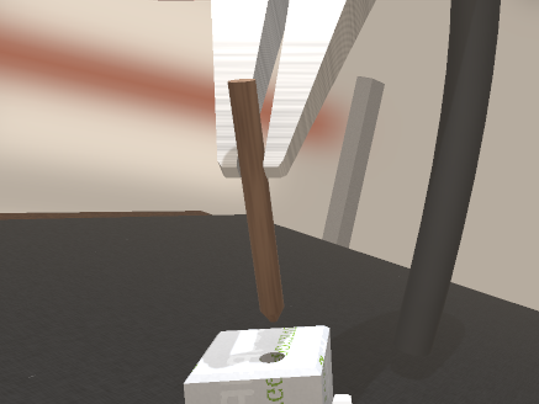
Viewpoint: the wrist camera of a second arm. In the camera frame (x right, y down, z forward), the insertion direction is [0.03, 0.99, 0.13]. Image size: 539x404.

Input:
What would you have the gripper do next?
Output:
Swing the held dowel's tail end 3° to the right and 10° further from the camera, pivoting on its tip. Shift the held dowel 1.0 mm to the left and 3.4 mm nearer to the camera. Then push it straight in.
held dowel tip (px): (273, 320)
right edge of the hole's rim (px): (284, 355)
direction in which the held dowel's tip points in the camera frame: [0.04, 0.95, 0.31]
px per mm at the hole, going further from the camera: 1.7
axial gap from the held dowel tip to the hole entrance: 7.9 mm
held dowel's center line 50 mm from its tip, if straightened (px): (260, 115)
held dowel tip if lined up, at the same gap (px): (270, 325)
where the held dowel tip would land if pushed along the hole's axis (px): (275, 351)
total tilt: 11°
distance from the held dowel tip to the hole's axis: 3.6 mm
